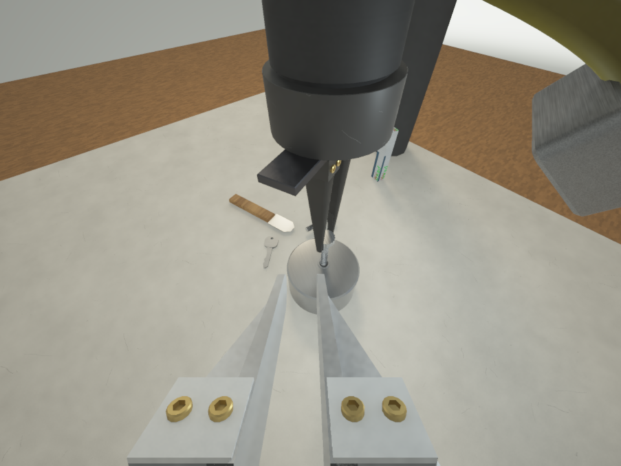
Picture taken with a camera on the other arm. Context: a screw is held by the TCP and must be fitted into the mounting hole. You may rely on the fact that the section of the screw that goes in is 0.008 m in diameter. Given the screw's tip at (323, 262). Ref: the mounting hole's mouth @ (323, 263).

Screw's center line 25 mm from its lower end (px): (324, 251)
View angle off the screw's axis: 32 degrees
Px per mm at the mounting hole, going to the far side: 0.7
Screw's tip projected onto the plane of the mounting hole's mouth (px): (323, 263)
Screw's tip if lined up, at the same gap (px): (323, 263)
